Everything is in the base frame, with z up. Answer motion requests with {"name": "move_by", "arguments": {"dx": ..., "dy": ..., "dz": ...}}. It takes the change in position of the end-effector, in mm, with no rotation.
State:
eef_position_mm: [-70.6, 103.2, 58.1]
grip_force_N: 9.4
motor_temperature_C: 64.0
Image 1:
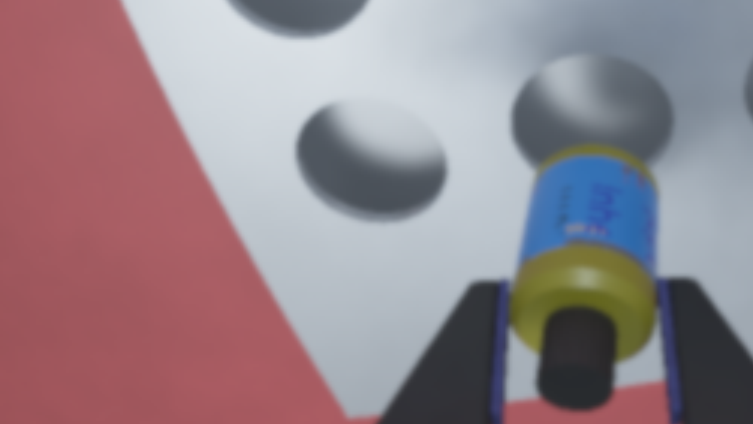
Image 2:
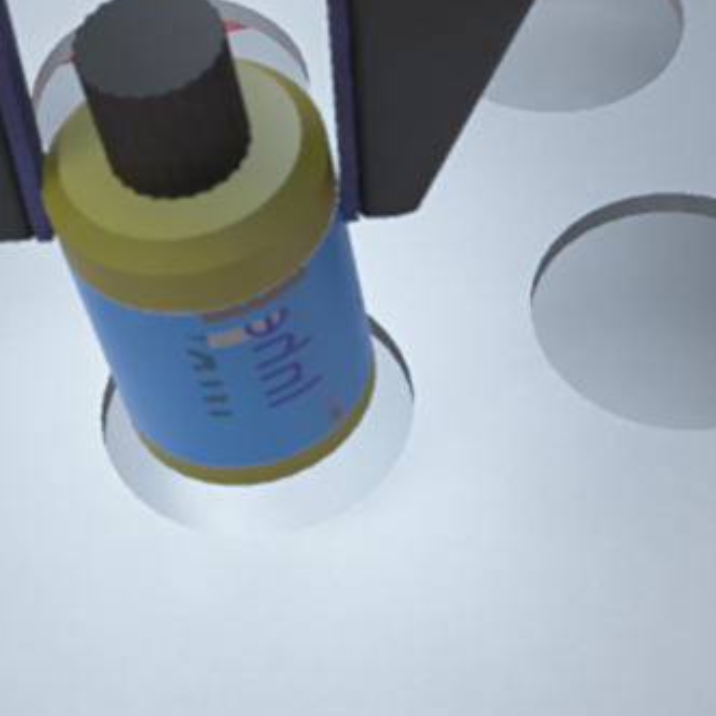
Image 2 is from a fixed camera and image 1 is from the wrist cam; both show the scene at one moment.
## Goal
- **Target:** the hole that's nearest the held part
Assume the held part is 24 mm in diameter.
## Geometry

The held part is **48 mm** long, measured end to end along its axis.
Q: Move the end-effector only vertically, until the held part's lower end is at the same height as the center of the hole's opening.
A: {"name": "move_by", "arguments": {"dx": 0.0, "dy": 0.0, "dz": -11.6}}

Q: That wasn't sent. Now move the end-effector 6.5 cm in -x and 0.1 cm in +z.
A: {"name": "move_by", "arguments": {"dx": -65.0, "dy": 0.0, "dz": 1.0}}
